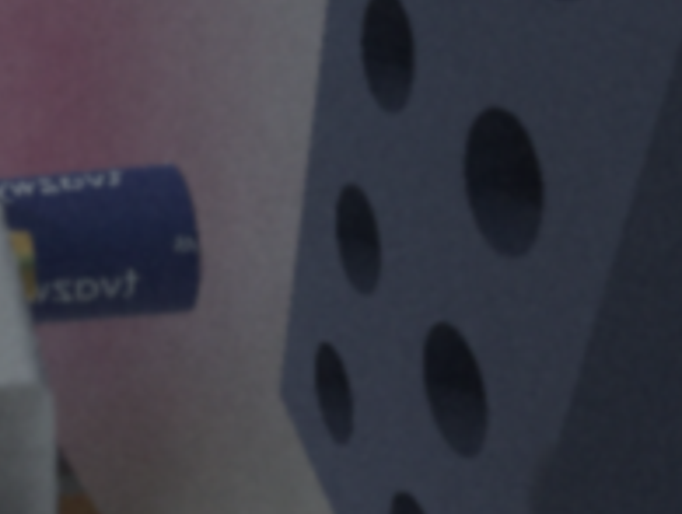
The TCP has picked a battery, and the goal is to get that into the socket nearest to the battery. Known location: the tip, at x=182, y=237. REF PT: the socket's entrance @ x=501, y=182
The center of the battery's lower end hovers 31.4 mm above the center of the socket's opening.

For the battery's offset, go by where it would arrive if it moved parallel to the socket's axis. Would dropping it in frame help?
No

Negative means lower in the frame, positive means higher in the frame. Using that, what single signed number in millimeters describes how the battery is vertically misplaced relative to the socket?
-2.6 mm

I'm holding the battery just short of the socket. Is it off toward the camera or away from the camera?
It's off toward the camera.

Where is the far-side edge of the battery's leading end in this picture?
x=166, y=237

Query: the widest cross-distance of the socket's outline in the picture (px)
153 px

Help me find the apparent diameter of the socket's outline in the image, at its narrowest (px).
77 px

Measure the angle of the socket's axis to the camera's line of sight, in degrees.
65 deg

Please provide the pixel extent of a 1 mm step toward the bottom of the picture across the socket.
10.4

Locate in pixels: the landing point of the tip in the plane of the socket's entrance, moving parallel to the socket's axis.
x=535, y=206

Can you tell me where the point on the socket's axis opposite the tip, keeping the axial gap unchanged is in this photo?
x=166, y=211
